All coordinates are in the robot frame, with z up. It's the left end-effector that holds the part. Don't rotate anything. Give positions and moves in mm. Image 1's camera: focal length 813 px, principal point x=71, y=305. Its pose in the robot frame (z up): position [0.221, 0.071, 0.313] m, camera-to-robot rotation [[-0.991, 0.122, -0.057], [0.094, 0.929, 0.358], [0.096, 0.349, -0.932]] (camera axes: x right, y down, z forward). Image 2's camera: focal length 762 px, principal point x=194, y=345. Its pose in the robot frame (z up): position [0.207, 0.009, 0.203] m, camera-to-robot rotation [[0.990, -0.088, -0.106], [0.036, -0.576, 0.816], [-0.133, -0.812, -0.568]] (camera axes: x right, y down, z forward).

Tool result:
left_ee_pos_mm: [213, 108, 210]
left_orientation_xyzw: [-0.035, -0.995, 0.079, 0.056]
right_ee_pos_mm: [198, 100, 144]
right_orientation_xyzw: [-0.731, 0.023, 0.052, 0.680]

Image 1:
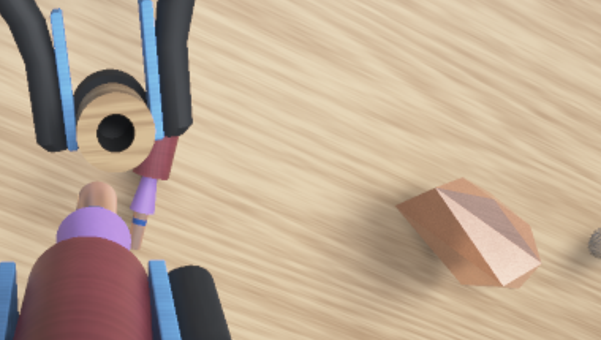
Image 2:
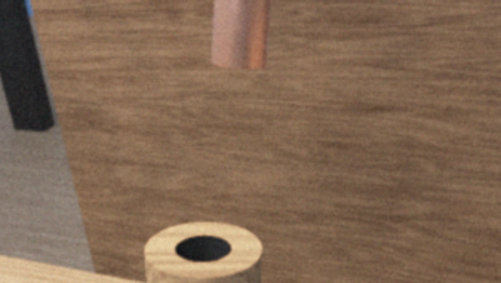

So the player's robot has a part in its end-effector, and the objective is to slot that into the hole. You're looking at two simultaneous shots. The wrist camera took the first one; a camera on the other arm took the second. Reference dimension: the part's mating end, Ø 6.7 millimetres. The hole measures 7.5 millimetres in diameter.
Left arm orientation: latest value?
[-0.035, -0.995, 0.079, 0.056]

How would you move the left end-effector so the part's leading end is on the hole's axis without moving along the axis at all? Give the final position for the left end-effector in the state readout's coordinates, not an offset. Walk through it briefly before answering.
Now at [213, 108, 210]
Move by [-5, -8, 0]
x: 213 - 5 = 208
y: 108 - 8 = 100
z: 210 + 0 = 210
So: [208, 100, 210]

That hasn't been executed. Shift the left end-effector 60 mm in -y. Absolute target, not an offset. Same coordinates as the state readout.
[213, 48, 210]
